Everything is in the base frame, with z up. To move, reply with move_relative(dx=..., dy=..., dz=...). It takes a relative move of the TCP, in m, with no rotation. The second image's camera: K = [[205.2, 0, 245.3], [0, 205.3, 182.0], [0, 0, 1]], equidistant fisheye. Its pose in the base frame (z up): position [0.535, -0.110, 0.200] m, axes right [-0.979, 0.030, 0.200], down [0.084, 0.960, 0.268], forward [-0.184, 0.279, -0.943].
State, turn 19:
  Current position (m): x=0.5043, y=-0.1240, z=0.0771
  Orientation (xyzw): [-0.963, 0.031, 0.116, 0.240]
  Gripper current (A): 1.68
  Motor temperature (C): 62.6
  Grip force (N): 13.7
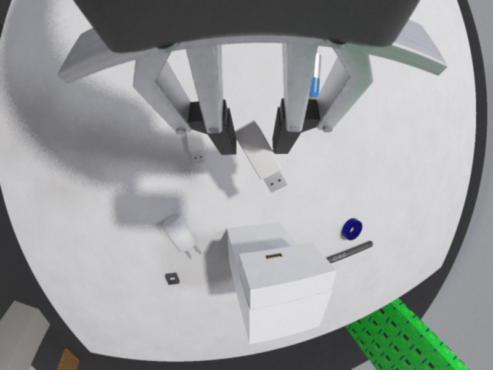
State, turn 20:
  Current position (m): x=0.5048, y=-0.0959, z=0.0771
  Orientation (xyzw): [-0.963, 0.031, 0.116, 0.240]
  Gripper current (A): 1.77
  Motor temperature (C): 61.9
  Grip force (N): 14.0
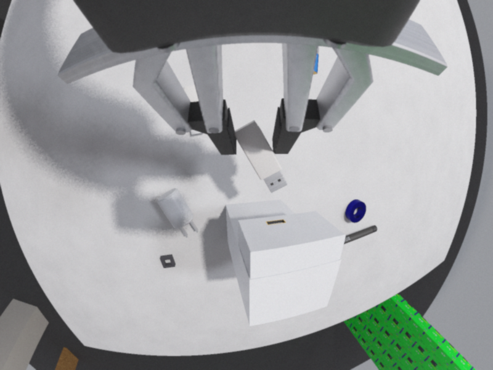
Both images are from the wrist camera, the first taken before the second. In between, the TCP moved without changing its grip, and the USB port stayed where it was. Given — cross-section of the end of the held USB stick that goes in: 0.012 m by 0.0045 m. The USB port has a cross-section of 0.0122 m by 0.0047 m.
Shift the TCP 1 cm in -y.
move_relative(dx=0.0000, dy=-0.0100, dz=0.0000)
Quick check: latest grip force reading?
14.0 N
